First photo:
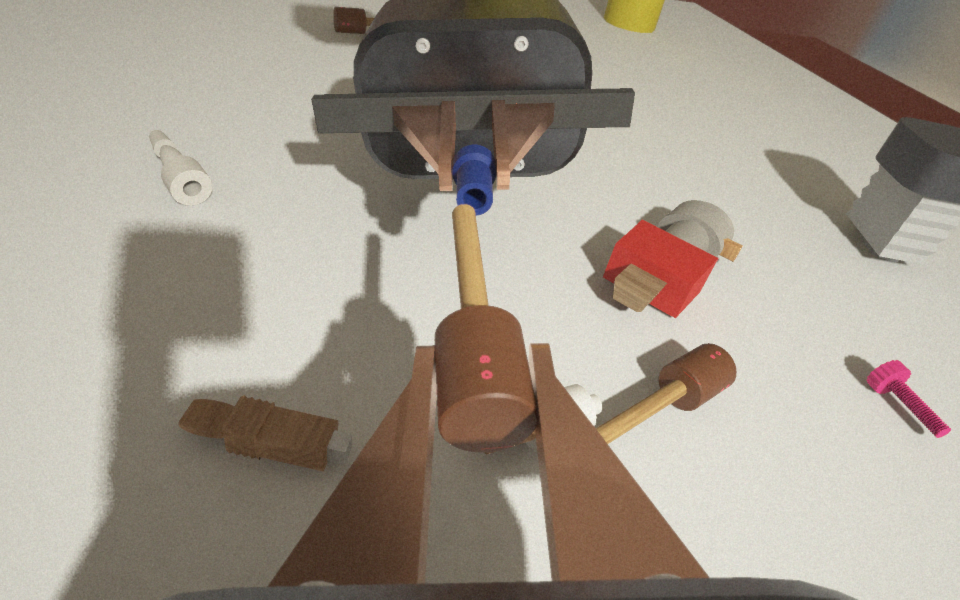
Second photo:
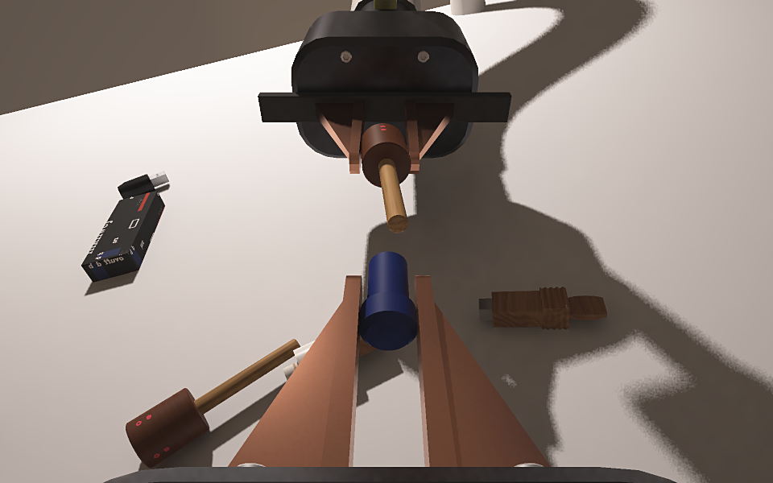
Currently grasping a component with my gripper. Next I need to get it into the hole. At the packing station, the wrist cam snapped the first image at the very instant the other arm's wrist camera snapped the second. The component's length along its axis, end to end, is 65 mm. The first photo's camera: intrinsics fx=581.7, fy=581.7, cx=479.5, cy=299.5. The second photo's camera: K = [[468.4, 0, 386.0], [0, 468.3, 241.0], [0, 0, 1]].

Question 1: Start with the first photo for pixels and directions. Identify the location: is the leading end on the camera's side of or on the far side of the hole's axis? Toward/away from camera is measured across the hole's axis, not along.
Camera's side

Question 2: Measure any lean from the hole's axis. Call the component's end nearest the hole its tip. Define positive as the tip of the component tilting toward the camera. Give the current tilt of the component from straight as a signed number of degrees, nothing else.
6

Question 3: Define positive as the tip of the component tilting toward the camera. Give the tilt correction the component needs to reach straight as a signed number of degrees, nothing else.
-6

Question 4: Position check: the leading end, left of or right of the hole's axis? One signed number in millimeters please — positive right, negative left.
-3

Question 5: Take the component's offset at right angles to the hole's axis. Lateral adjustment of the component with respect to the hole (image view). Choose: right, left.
Right

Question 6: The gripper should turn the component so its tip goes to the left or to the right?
So the tip goes to the right.
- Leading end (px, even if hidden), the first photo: (463, 212)
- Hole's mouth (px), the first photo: (474, 199)
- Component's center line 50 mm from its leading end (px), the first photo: (481, 361)
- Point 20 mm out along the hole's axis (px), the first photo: (475, 237)
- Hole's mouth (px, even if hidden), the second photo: (388, 266)
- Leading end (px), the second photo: (398, 225)
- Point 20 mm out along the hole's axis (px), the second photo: (387, 222)
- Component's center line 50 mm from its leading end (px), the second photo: (385, 158)
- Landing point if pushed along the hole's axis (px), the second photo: (399, 256)
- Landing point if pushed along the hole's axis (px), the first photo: (463, 188)
